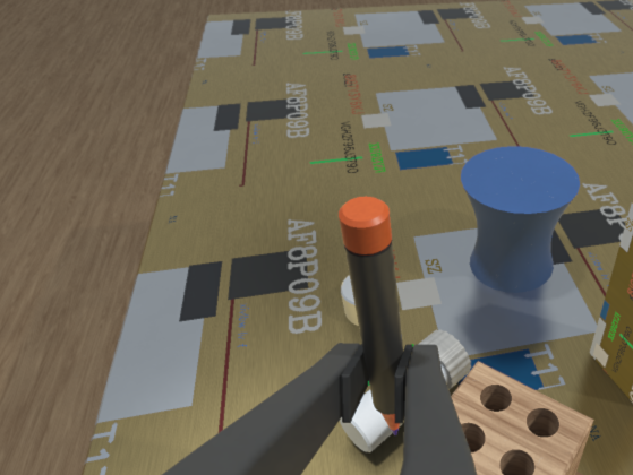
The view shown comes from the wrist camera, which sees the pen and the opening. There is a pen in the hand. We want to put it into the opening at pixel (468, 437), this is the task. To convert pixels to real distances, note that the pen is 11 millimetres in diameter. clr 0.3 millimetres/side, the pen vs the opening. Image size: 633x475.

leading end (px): (395, 433)
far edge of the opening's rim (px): (466, 422)
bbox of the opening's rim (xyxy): [451, 422, 485, 453]
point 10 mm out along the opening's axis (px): (468, 421)
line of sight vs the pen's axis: 31°
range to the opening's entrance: 19.2 cm
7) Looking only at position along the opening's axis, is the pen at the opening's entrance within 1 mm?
yes
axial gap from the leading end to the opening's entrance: 0 mm
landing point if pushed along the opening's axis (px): (395, 434)
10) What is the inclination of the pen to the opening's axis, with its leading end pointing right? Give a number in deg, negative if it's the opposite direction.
0
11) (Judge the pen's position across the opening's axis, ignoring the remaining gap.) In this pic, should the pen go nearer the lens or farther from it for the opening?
Nearer
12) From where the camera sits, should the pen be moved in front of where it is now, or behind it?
in front
